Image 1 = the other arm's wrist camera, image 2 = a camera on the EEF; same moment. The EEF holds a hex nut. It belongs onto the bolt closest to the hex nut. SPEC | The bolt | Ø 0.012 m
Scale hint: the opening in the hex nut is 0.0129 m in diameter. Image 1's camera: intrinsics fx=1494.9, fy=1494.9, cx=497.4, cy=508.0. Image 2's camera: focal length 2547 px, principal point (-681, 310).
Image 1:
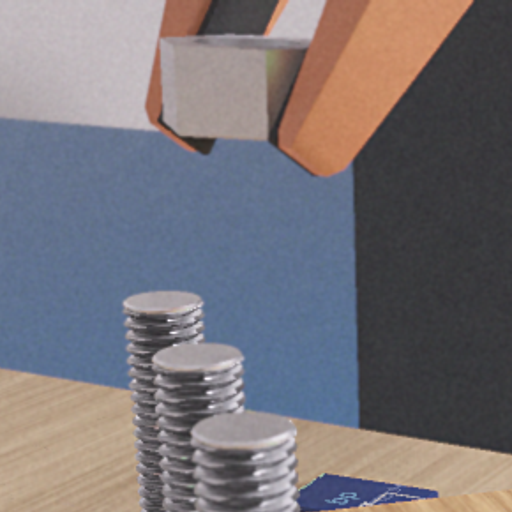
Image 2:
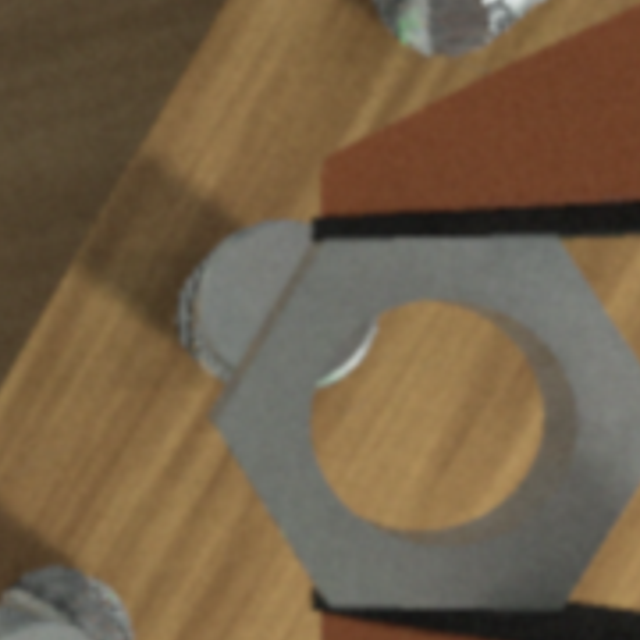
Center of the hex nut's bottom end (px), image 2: (417, 415)
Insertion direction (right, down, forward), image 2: [0.30, 0.02, 0.96]
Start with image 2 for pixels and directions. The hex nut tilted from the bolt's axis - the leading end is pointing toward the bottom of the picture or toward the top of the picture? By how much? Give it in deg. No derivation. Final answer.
Up, 1°
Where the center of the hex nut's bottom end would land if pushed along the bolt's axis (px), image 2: (366, 405)
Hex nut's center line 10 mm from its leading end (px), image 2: (441, 422)
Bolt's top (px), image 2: (287, 305)
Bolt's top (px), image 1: (197, 354)
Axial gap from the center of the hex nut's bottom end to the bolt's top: 29 mm
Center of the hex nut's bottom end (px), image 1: (249, 128)
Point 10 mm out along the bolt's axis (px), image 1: (192, 278)
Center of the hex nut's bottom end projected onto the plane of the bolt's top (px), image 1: (260, 356)
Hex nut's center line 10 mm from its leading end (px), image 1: (246, 43)
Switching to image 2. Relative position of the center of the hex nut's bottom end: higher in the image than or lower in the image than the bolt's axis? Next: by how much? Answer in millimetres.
Lower, 7 mm
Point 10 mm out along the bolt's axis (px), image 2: (298, 302)
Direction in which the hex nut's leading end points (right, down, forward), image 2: [0.29, 0.00, 0.96]
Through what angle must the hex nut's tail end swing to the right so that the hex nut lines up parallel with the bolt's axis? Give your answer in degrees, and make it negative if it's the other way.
-1
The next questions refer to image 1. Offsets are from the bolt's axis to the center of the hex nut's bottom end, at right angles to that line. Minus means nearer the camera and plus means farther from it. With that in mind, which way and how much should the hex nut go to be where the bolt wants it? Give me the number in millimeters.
+2 mm
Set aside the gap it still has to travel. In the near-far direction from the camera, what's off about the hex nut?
It's too near the camera.
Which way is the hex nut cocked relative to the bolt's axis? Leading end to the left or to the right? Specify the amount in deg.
Left, 1°
